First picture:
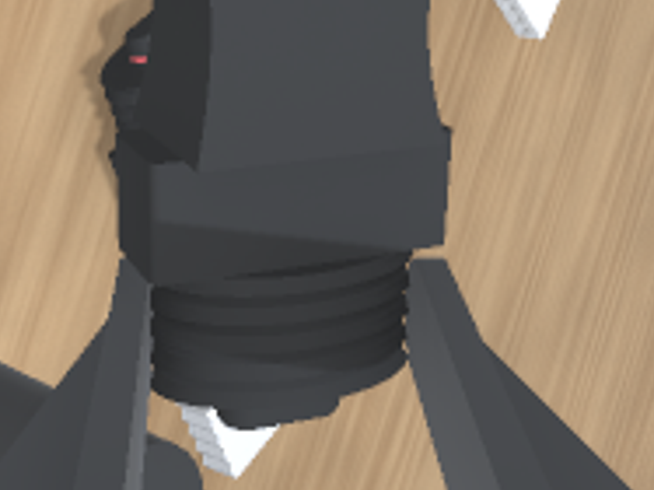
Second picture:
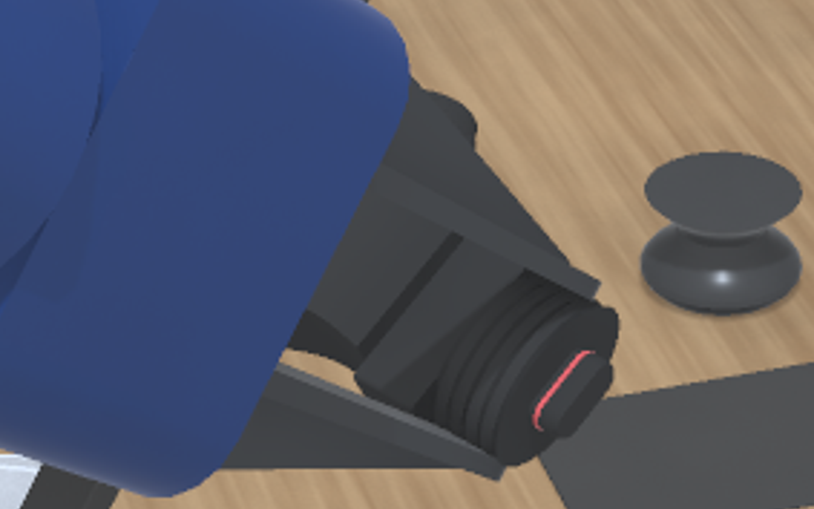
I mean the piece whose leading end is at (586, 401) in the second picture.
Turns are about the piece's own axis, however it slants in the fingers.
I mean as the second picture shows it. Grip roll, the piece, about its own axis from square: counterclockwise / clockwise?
clockwise
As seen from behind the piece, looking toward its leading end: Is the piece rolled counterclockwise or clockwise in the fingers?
counterclockwise
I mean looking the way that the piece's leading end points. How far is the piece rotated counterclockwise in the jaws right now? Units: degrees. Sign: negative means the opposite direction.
+21
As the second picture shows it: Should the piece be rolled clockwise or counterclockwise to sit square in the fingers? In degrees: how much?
counterclockwise, 21°
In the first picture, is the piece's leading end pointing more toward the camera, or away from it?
away
